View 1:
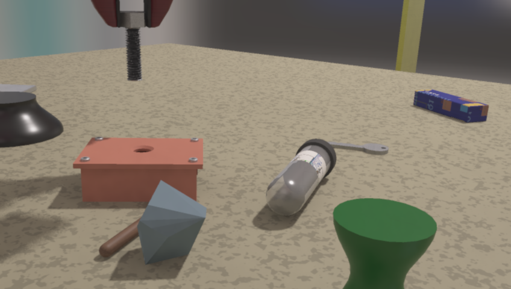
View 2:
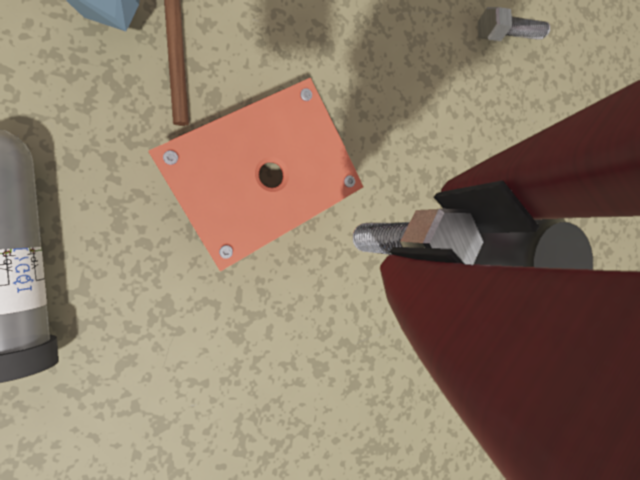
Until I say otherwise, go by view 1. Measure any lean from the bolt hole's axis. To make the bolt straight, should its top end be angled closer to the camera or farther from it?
It should be angled closer to the camera.
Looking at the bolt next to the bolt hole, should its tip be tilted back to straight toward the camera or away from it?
Its tip should be tilted back away from the camera.
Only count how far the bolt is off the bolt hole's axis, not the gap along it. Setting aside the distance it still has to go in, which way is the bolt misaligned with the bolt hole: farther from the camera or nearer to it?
Farther
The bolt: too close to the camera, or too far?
Too far
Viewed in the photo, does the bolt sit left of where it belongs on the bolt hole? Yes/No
Yes
